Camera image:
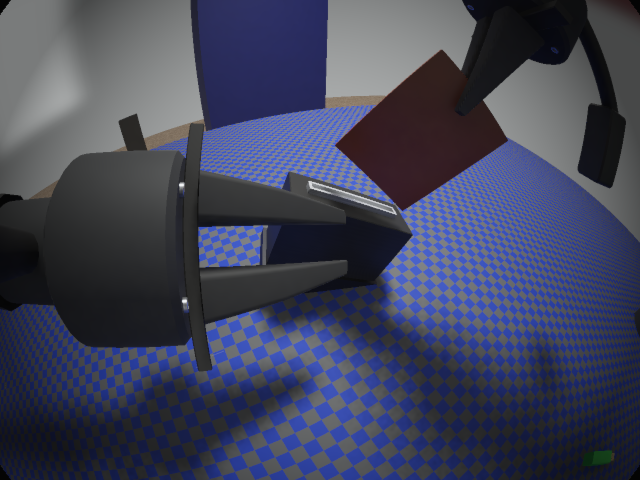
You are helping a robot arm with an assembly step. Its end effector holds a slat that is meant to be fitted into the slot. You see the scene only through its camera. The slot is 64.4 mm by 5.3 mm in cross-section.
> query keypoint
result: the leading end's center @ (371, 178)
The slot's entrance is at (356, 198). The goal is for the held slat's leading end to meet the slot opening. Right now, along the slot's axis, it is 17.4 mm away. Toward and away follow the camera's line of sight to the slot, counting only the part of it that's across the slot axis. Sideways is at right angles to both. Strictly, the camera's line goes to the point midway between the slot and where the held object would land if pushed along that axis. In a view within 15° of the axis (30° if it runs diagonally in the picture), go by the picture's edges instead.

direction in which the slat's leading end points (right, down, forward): [-0.60, 0.44, 0.67]
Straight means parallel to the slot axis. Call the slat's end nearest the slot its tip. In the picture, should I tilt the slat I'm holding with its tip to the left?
No
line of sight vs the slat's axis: 66.6°
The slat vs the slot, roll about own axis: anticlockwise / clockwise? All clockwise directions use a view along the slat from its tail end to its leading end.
clockwise
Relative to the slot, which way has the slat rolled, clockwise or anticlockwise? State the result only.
clockwise
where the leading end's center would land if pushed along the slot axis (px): (358, 199)
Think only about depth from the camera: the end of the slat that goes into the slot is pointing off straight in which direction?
Away from the camera
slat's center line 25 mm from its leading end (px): (400, 155)
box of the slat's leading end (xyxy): [334, 143, 402, 211]
